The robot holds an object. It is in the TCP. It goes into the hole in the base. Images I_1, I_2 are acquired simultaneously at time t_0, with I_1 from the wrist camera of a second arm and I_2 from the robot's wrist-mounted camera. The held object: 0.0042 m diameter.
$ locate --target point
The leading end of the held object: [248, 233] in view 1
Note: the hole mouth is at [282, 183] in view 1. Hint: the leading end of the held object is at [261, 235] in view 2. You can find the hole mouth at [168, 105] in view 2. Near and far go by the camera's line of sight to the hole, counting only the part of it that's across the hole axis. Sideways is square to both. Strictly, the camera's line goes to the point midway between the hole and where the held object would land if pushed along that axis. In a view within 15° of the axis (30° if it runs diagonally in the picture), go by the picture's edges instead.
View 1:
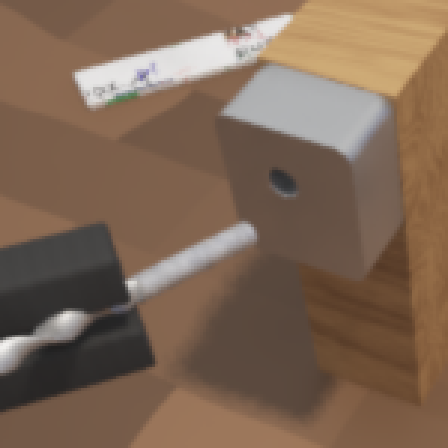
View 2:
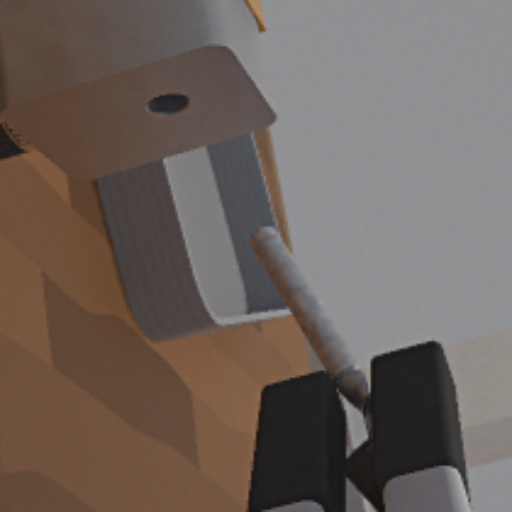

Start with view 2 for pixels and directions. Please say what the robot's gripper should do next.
Tilt the object's tail end 16.6° to the left and 12.6° away from the viewer, pivoting on its leading end. Shift the object 9 mm to the left and 4 mm toward the viewer. Then push it straight in.
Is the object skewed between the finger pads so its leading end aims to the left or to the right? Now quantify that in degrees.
left, 19.1°
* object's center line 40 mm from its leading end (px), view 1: [60, 328]
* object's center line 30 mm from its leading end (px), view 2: [364, 402]
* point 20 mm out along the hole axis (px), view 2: [191, 232]
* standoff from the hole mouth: 20 mm
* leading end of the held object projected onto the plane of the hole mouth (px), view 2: [235, 107]
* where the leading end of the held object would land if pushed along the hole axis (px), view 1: [307, 159]
